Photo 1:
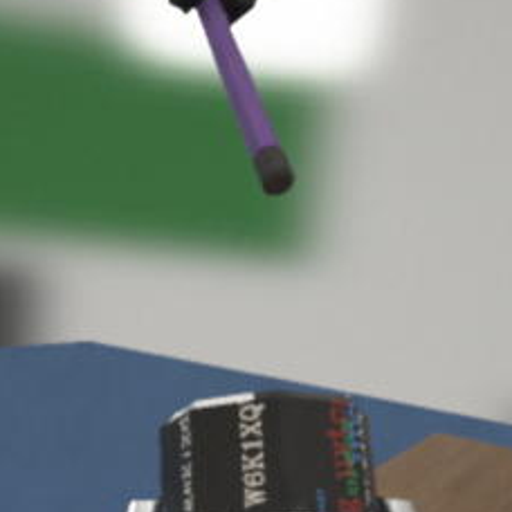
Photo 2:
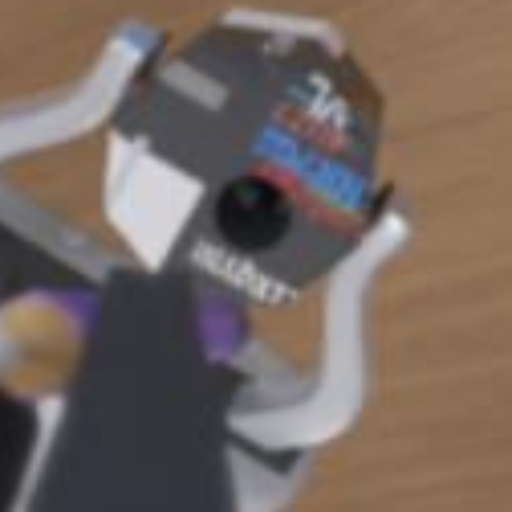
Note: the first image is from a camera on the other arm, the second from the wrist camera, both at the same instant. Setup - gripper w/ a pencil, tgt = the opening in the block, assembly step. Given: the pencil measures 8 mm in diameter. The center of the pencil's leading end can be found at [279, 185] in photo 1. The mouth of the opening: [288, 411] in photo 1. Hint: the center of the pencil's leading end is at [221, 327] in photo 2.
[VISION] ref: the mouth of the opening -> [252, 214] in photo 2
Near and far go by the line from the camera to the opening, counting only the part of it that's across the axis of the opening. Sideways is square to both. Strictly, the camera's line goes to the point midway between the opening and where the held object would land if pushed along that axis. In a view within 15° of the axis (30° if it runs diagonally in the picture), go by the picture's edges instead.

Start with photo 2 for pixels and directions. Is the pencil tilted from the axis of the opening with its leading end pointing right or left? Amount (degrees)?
right, 8°
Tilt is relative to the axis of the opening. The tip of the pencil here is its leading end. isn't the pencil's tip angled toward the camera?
no
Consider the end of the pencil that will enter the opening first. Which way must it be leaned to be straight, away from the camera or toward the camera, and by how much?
Toward the camera, 17°
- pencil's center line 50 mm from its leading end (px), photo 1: [229, 60]
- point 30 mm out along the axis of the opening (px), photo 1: [277, 279]
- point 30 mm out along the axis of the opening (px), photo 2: [225, 270]
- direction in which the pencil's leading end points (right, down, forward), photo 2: [0.02, 0.05, 1.00]
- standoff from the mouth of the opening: 54.8 mm
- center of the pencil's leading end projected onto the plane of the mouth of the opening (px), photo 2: [271, 212]
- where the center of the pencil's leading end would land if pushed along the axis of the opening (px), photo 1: [298, 412]
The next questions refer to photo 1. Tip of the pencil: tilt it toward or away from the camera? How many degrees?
Away, 14°
